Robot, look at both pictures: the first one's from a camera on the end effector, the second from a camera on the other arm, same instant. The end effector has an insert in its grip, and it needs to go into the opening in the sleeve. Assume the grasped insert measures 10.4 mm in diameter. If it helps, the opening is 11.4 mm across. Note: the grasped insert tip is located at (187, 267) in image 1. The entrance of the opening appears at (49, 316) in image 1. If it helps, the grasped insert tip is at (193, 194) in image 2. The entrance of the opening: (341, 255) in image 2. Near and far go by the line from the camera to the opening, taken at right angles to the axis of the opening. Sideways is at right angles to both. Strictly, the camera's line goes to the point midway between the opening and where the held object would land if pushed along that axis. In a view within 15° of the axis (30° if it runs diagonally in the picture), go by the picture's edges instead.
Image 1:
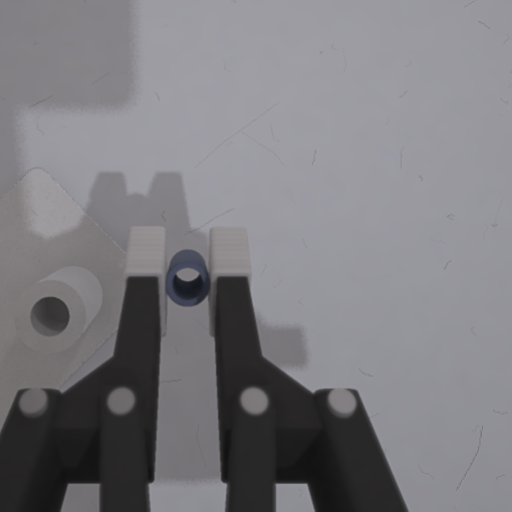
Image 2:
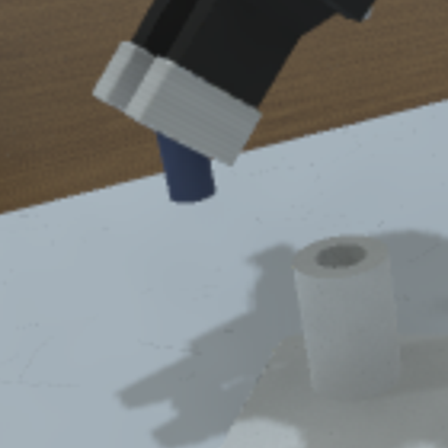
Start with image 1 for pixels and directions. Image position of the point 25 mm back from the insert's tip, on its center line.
(187, 281)

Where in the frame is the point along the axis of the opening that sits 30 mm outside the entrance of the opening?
(18, 343)

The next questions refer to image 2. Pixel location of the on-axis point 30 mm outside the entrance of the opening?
(323, 128)

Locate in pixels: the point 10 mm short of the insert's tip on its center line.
(185, 155)

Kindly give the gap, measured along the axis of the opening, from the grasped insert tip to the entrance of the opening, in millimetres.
7 mm

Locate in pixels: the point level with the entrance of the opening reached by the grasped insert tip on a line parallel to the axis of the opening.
(198, 222)

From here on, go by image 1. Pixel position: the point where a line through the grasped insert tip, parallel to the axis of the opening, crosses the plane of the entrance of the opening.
(187, 264)

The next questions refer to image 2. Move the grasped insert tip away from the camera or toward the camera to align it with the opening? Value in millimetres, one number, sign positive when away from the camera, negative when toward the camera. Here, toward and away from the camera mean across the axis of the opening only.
-31

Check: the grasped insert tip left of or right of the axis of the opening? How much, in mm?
Left, 30 mm

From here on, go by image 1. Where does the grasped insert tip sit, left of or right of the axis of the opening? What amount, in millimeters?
Right, 40 mm
